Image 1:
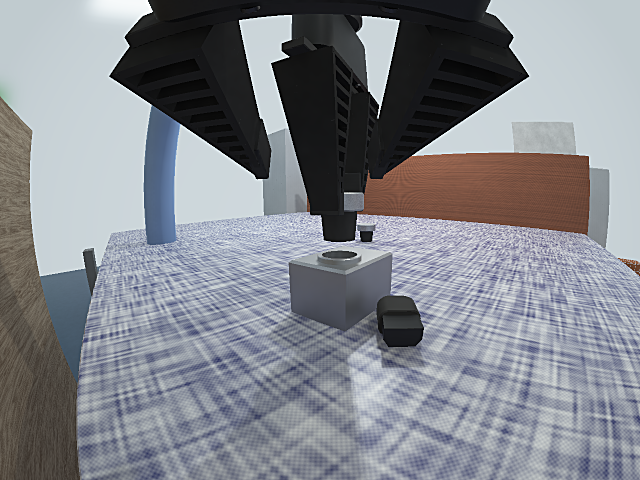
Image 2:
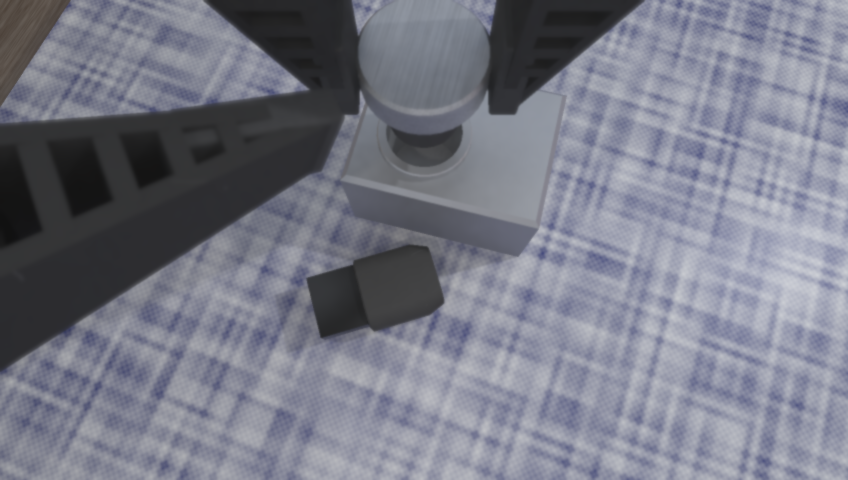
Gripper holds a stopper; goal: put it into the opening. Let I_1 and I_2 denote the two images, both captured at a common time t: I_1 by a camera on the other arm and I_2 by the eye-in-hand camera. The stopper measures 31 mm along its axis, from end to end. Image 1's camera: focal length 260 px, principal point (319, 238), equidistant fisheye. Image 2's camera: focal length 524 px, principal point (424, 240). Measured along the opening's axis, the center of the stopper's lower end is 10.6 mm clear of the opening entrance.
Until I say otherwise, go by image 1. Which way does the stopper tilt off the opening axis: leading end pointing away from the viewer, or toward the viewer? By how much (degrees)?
0°
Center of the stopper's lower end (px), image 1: (339, 239)
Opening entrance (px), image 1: (339, 254)
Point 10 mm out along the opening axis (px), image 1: (339, 240)
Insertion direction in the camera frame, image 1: [0.02, 0.99, 0.16]
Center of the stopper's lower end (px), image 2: (424, 115)
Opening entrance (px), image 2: (424, 131)
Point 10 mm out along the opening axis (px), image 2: (424, 116)
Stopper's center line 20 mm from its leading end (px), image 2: (424, 77)
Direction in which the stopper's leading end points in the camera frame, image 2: [0.00, 0.26, 0.96]
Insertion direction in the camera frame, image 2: [0.00, 0.26, 0.96]
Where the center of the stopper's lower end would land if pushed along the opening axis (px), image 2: (424, 131)
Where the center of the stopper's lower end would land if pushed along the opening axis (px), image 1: (339, 254)
